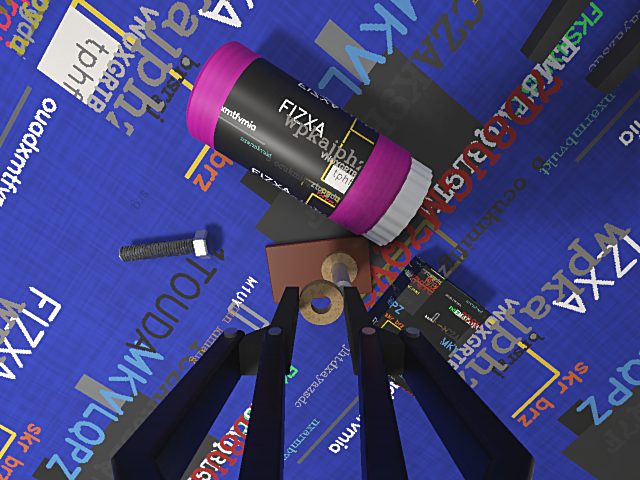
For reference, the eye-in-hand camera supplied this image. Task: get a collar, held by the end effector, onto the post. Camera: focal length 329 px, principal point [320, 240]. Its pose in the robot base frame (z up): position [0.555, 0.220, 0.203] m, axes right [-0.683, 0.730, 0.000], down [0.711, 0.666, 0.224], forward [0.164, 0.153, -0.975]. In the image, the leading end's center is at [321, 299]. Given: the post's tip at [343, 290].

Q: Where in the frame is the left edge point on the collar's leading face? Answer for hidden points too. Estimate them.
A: [299, 301]
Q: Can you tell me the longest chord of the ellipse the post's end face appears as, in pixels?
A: 12 px
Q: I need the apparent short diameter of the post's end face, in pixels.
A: 11 px
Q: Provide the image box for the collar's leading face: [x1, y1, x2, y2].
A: [299, 279, 342, 319]
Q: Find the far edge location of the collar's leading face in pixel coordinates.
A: [323, 319]
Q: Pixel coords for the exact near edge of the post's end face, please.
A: [342, 285]
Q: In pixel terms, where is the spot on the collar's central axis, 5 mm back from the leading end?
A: [321, 304]
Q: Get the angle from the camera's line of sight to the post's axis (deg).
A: 22 degrees
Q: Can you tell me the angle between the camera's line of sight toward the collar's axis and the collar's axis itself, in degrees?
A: 24 degrees
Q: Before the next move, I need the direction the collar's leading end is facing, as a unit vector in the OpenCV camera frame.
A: [-0.03, -0.24, 0.97]
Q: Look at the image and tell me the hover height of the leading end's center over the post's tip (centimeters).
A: 0.39 cm
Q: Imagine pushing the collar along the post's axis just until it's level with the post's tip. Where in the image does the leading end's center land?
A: [321, 296]
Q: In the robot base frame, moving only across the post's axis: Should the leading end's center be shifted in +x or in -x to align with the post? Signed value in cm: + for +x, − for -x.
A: -1.01
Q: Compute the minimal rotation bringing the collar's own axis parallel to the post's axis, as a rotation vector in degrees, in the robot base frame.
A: [2, 0, 0]
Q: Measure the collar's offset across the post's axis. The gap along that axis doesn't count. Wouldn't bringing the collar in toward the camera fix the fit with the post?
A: Yes
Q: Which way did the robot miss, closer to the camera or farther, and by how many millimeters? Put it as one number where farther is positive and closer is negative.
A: +2.1 mm
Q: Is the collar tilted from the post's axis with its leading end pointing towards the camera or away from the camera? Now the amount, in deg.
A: Towards, 1 degree
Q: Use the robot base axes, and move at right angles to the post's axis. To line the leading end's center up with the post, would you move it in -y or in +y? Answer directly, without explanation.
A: +y
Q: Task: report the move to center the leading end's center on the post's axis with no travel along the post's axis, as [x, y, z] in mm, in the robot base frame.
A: [-10.1, 6.1, 0.0]
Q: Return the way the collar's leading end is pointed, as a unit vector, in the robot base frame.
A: [0.01, -0.03, -1.00]
